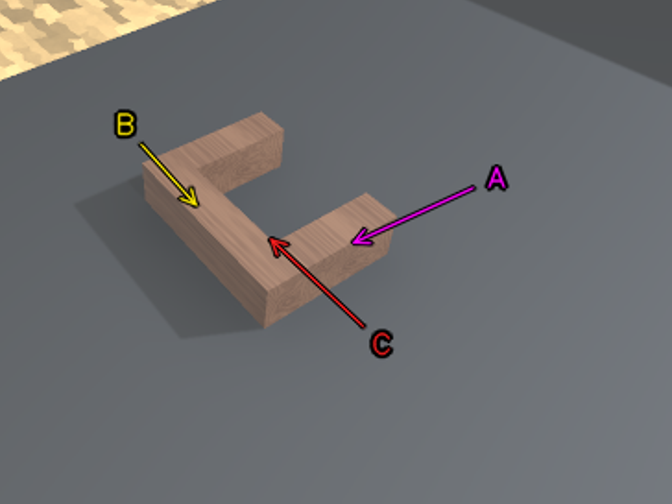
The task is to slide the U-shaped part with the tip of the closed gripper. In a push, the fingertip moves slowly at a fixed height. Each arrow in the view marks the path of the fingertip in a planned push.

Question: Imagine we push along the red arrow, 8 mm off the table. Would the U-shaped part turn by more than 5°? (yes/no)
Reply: no
